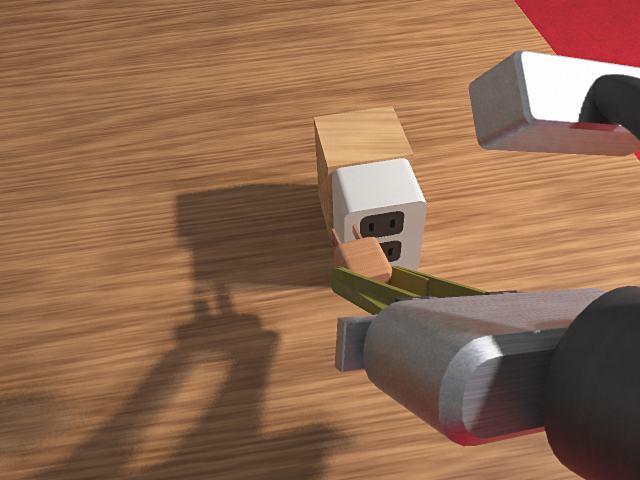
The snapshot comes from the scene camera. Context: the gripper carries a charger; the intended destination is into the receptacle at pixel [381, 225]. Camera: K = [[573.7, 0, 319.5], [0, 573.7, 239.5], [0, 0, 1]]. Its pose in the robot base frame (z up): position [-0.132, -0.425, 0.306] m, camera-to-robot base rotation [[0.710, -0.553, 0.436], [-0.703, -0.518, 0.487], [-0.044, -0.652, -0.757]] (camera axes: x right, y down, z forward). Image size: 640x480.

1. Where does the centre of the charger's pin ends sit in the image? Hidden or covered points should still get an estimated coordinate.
[343, 229]
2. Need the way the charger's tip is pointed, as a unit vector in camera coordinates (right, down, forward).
[-0.31, -0.71, 0.63]
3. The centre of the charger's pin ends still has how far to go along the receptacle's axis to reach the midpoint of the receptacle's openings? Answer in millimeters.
2.5 mm
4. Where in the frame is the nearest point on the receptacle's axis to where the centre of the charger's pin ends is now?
[383, 228]
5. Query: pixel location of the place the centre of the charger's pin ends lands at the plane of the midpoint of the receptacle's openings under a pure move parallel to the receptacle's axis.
[342, 226]
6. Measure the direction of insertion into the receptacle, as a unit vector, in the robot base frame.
[0.57, 0.82, 0.00]
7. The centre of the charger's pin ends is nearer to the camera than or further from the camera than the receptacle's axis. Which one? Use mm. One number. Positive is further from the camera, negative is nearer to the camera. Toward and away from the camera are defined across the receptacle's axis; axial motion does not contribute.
-9.9
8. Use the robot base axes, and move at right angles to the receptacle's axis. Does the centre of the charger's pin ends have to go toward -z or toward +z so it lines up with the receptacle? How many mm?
5.0 mm -z
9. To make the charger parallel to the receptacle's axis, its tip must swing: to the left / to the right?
Right
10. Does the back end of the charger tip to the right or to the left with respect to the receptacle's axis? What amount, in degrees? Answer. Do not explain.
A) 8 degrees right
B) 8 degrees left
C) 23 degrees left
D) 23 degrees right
A
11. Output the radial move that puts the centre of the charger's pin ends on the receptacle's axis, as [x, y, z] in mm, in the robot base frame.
[19.5, -13.4, -5.0]
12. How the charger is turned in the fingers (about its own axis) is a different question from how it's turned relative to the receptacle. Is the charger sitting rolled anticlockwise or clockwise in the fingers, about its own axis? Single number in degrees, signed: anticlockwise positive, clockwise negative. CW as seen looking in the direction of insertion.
18
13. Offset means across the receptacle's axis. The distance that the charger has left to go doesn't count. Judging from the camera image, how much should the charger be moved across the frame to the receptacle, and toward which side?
22.1 mm toward the right
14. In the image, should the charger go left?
No
